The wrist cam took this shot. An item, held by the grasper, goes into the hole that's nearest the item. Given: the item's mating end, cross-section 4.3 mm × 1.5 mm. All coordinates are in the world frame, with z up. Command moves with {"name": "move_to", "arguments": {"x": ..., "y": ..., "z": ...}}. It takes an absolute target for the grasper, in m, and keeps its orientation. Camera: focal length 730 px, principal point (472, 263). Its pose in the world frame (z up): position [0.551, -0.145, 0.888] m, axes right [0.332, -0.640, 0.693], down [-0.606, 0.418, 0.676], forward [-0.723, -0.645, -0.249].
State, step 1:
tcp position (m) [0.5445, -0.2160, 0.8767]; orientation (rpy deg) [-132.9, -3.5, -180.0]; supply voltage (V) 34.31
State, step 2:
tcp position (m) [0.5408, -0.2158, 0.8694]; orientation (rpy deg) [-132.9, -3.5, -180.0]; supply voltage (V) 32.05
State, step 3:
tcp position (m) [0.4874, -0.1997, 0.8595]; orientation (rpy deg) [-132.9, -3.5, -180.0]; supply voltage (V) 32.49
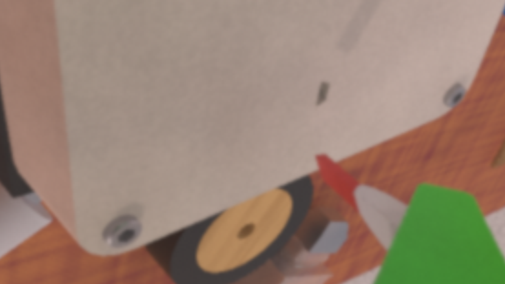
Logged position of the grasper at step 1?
[0.5445, -0.2160, 0.8767]

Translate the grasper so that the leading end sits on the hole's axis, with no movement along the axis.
{"name": "move_to", "arguments": {"x": 0.4913, "y": -0.2059, "z": 0.8595}}
